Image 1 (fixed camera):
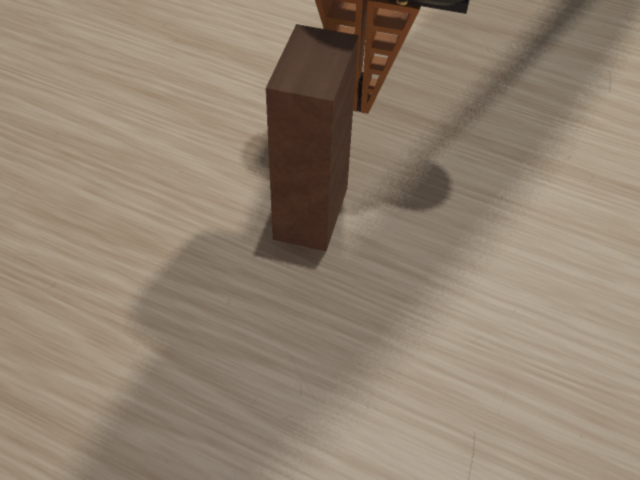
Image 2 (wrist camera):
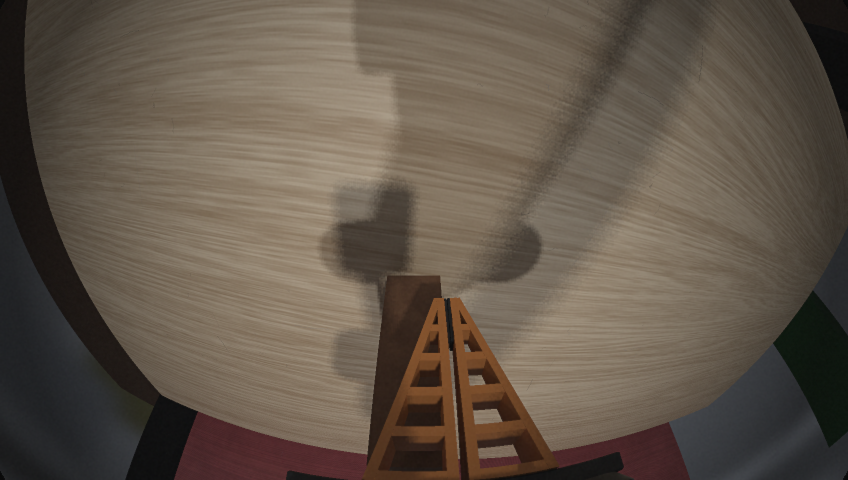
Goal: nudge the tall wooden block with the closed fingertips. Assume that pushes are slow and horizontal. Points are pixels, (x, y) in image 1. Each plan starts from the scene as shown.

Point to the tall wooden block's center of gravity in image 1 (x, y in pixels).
(312, 145)

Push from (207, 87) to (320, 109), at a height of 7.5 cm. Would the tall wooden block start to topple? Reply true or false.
true

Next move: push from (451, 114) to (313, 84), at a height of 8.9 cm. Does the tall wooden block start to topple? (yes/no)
yes
